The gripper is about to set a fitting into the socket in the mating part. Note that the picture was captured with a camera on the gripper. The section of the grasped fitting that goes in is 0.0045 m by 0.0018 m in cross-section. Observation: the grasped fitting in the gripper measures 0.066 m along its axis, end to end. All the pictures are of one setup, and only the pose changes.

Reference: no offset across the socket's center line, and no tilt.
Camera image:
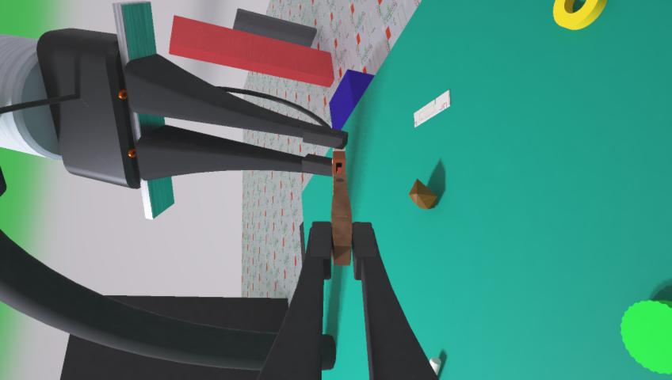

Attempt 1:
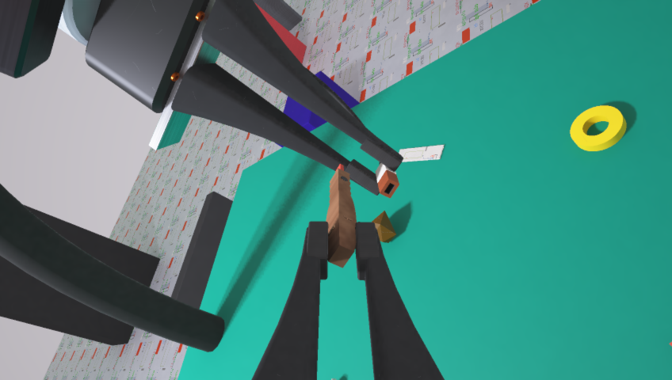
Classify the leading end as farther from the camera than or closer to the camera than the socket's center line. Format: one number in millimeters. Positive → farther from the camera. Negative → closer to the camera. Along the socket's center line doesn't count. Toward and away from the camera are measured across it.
-15.2
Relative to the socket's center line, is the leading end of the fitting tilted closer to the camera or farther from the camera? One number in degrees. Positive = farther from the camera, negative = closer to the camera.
-2
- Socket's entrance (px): (389, 188)
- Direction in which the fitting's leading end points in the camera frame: [0.01, -0.47, 0.88]

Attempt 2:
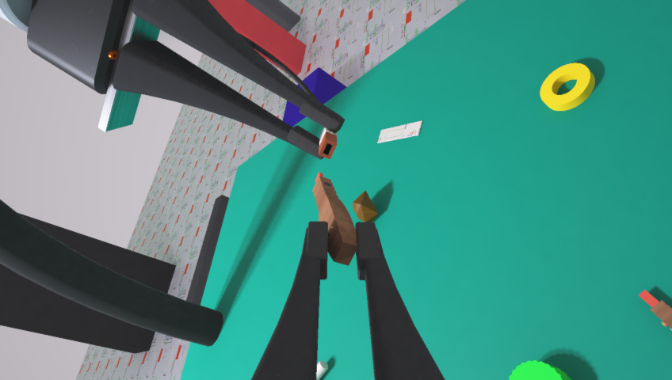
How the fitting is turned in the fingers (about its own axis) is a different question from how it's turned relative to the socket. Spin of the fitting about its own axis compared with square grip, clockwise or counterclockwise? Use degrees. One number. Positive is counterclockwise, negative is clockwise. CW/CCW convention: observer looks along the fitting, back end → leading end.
-22
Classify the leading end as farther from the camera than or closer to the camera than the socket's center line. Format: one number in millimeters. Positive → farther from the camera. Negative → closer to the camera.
10.9
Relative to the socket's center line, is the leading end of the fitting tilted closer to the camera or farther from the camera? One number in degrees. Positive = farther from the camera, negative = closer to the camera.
3
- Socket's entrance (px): (327, 149)
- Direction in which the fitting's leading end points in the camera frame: [-0.17, -0.40, 0.90]

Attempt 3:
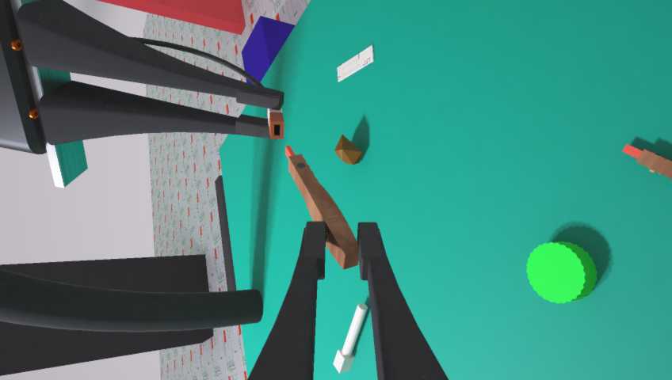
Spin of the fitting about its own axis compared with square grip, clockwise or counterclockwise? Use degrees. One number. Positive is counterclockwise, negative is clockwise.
-3
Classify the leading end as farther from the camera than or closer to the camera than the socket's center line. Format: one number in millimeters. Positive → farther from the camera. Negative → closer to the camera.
3.4
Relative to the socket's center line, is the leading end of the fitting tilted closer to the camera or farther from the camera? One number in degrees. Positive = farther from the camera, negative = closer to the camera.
-10
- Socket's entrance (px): (277, 130)
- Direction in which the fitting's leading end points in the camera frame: [-0.40, -0.62, 0.67]

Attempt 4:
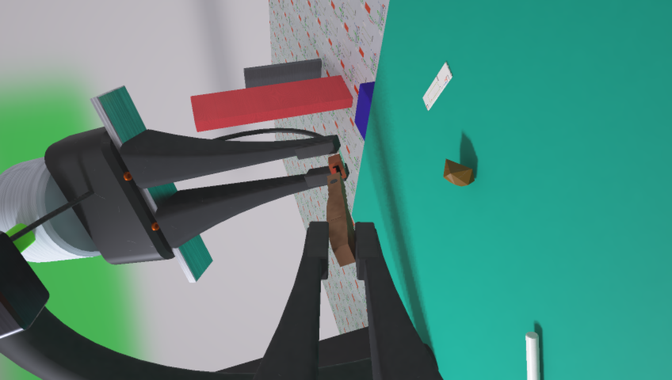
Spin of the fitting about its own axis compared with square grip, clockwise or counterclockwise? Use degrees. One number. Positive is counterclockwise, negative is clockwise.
22
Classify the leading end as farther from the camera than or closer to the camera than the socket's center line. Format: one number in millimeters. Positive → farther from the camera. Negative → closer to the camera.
0.4
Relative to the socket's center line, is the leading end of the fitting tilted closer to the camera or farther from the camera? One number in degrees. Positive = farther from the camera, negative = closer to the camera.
-3
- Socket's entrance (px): (337, 171)
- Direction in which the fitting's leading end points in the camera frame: [-0.04, -0.44, 0.90]
